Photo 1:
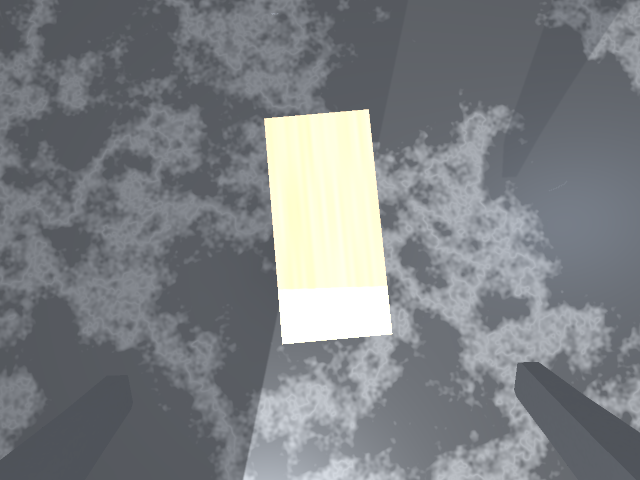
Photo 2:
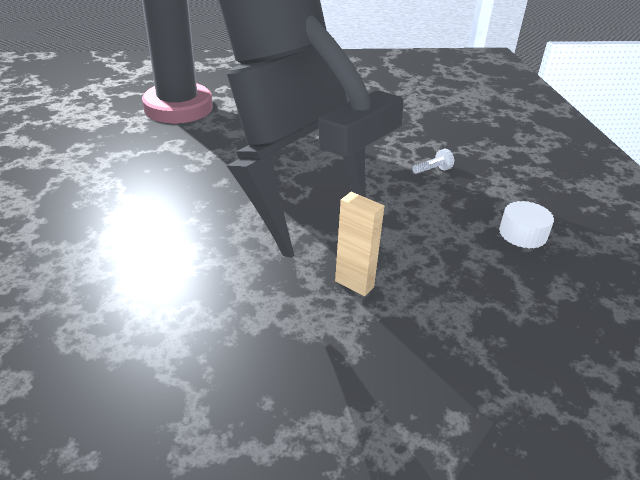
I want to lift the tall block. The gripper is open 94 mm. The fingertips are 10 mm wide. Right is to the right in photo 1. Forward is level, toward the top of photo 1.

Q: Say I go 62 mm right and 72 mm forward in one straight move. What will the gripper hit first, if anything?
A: The tall block
